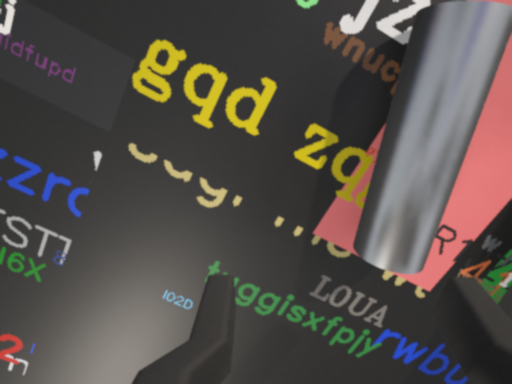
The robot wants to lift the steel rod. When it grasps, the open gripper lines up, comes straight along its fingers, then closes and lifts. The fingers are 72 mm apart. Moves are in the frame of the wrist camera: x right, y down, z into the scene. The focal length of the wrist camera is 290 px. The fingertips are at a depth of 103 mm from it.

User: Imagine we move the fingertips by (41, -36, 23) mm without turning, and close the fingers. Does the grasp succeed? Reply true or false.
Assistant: true

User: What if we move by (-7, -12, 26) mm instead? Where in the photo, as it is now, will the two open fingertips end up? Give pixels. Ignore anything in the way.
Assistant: (224, 246) and (387, 248)

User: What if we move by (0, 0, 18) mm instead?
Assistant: (238, 278) and (412, 280)

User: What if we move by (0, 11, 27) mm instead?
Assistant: (239, 297) and (401, 299)

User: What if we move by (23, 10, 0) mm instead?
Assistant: (298, 321) and (503, 324)

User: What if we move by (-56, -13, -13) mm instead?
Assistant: (51, 268) and (283, 271)

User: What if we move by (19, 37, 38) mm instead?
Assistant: (279, 341) and (428, 344)
